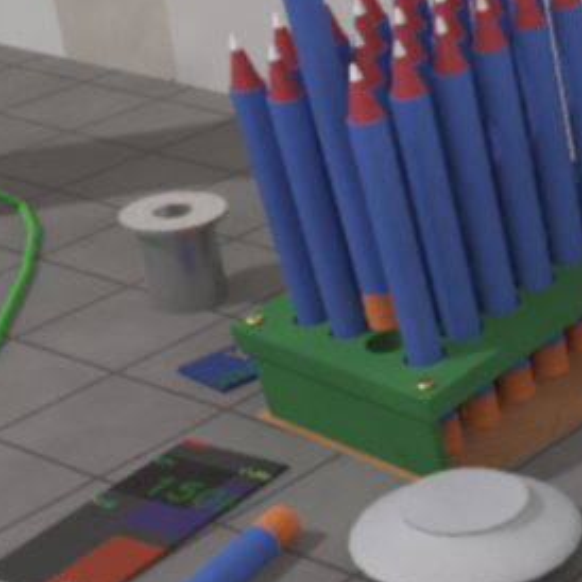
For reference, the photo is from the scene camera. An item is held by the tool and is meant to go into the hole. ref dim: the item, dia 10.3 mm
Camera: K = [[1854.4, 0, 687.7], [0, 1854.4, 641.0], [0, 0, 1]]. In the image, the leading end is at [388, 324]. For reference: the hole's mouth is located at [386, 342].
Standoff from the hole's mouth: 5.2 mm
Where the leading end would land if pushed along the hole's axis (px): [392, 340]
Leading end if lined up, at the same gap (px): [382, 326]

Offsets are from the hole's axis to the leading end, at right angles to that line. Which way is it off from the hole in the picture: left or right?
Right
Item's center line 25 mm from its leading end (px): [367, 245]

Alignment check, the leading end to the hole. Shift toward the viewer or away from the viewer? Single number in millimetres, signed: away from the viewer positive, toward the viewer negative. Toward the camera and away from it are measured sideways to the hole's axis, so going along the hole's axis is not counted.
-0.3
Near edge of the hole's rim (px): [389, 352]

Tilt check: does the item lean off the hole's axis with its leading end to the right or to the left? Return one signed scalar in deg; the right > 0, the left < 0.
0

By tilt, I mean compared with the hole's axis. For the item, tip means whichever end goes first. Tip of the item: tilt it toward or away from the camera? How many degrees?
Away, 3°

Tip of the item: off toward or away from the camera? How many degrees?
Toward, 3°
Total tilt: 3 degrees
